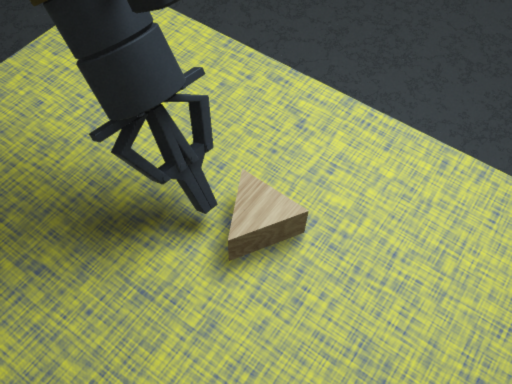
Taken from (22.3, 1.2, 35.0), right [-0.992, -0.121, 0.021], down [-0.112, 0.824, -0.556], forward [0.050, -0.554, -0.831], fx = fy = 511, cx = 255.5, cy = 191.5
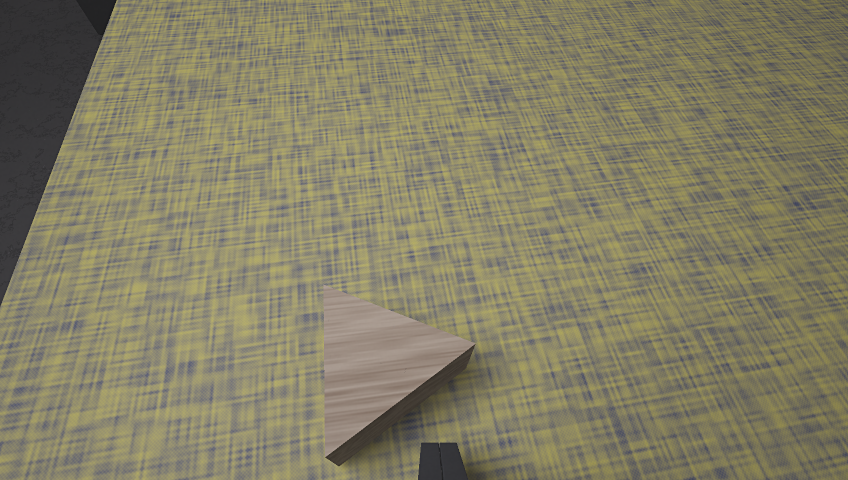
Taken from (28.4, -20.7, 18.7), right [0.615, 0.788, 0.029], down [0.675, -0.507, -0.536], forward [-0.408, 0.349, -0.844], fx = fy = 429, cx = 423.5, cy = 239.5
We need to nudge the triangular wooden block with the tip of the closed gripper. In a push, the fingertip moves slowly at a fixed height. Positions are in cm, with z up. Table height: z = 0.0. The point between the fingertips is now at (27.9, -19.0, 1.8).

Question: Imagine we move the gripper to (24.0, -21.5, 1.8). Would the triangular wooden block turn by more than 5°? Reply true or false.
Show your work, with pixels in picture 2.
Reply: The push goes from (438, 462) to (322, 416).
In picture 2, it goes mostly left.
The center of mass is at (378, 368).
The push's line passes below the center of mass.
Pushing left, below the center of mass, turns it clockwise.
Answer: true
